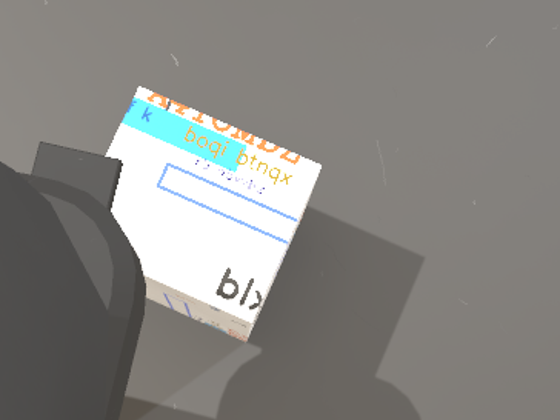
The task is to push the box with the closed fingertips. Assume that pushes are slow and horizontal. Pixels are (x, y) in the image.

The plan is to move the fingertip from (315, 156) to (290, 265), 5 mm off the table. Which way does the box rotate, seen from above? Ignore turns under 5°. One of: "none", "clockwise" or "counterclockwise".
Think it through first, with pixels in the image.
In the image, it goes mostly down.
The center of mass is at (198, 227). Projected to the push's height, it's at (200, 244).
The push's line passes right of the center of mass.
Pushing down, right of the center of mass, turns it clockwise.
Answer: clockwise
